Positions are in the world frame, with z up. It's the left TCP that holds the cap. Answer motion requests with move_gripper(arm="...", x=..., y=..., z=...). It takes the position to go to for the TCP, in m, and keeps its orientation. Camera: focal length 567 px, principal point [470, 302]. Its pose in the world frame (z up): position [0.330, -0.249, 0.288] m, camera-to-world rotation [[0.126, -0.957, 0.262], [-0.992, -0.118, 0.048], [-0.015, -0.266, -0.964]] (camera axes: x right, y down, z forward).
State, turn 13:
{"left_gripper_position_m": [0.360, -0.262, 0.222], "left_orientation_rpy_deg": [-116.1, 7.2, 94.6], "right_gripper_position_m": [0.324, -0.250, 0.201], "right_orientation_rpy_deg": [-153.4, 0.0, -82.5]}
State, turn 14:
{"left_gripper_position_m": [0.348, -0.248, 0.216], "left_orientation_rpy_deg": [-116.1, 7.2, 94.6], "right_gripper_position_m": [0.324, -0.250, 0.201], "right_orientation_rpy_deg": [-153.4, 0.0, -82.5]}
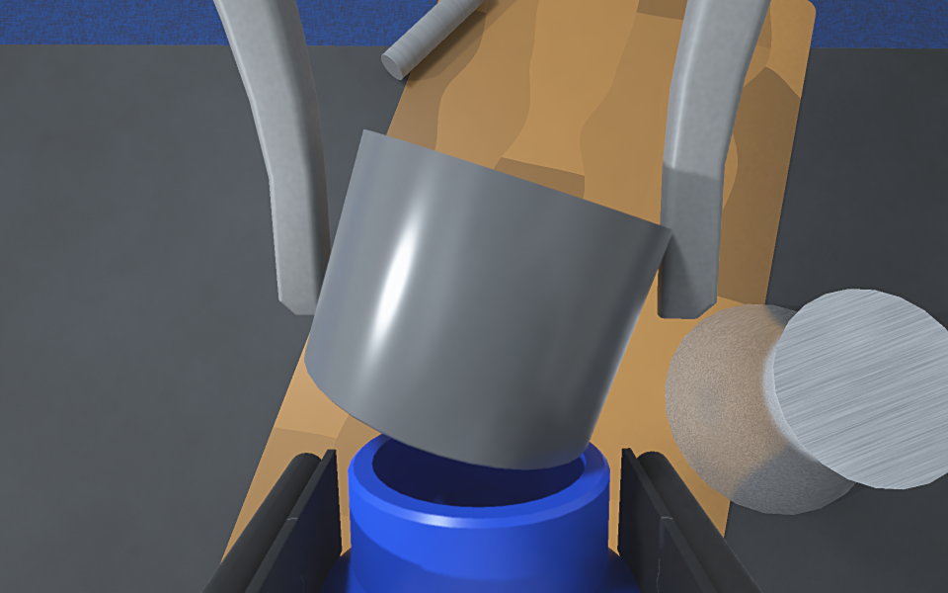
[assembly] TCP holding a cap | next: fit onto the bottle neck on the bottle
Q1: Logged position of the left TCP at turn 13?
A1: [0.360, -0.262, 0.222]
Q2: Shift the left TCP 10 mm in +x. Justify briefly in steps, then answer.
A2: Now at [0.348, -0.248, 0.216]
Move by [0.010, 0.000, 0.000]
x: 0.348 + 0.010 = 0.358
y: -0.248 + 0.000 = -0.248
z: 0.216 + 0.000 = 0.216
So: move_gripper(arm="left", x=0.358, y=-0.248, z=0.216)
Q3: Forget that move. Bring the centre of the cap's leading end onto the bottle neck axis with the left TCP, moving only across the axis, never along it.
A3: move_gripper(arm="left", x=0.346, y=-0.252, z=0.221)
